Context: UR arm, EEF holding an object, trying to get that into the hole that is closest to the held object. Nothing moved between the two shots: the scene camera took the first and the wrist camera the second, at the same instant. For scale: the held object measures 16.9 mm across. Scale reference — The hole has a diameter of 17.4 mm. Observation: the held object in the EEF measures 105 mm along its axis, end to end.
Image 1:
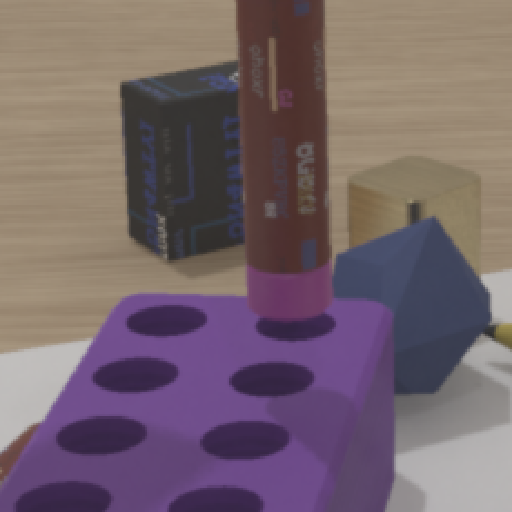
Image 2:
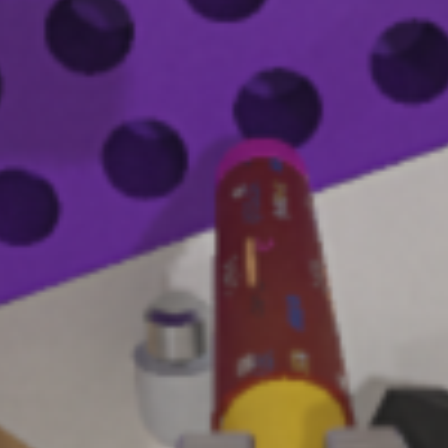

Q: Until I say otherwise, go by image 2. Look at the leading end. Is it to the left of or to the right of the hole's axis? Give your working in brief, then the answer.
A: Leading end at (261, 180), hole at (277, 110)
Gap along the axis ≈ 19.1 mm
Pushed straight in, it lands at (258, 145)
Its miss has a component of 23.5 px to the left
Scale that way ≈ 5.12 px/mm
Offset = 23.5 / 5.12 = 4.6 mm
Final answer: left

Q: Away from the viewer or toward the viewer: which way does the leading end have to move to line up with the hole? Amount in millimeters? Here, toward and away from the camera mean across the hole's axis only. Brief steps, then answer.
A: Image 2: leading end at (261, 180), hole at (277, 110)
Image 1: leading end at (290, 306), hole at (272, 379)
Let g be the gap along the axis, d the offset away from image 2's camera, and s the offset to the right in image 2
s ≈ -4.6 mm
In image 2 it looks 11.9 mm out along the axis: 0.3 g + 0.95 d + 0.03 s = 11.9
In image 1 it looks 14.4 mm out along the axis: 0.91 g - 0.18 d + 0.38 s = 14.4
Solving: g = 19.1 mm, d = 6.7 mm
Final answer: toward, 6.7 mm
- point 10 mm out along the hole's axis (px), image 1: (270, 334)
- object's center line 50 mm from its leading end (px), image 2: (272, 306)
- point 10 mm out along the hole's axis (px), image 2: (280, 126)
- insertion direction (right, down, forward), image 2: [0.00, -0.43, 0.90]
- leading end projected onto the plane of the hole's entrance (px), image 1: (292, 392)
